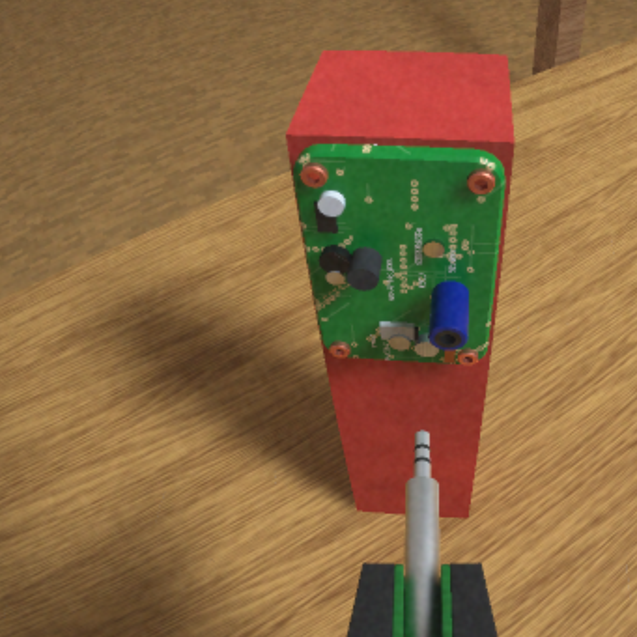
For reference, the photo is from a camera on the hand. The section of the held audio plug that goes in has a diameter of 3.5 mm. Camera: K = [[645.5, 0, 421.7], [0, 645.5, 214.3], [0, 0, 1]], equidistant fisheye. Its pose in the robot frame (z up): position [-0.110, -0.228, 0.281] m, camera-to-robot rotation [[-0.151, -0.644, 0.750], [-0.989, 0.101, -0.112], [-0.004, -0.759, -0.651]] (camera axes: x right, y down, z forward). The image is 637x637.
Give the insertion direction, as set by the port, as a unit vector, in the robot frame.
[0.98, -0.22, 0.00]
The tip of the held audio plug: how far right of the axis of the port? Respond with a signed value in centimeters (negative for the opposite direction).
-0.44
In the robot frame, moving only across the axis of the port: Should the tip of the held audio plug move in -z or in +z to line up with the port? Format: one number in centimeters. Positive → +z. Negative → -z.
0.67
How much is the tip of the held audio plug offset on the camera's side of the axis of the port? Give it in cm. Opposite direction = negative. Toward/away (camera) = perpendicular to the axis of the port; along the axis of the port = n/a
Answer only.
-0.68
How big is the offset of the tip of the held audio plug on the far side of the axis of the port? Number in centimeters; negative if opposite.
0.68
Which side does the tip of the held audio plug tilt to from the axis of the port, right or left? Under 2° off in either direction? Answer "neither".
left
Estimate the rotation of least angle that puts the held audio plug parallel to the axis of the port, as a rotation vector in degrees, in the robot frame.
[-1, -6, -4]
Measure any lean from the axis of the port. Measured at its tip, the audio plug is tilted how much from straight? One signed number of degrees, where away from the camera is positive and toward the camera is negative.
+6°
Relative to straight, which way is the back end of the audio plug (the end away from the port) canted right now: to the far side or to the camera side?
Camera side
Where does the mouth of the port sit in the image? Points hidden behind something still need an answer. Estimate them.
(447, 339)
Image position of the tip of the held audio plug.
(422, 433)
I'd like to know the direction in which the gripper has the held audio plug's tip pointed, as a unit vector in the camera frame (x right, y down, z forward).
[0.00, -0.57, 0.82]
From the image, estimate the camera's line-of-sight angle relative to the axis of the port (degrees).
52°
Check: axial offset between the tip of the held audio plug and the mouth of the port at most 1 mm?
no
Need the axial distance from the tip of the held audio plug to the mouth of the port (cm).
2.28 cm
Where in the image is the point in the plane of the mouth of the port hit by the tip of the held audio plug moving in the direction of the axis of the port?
(428, 354)
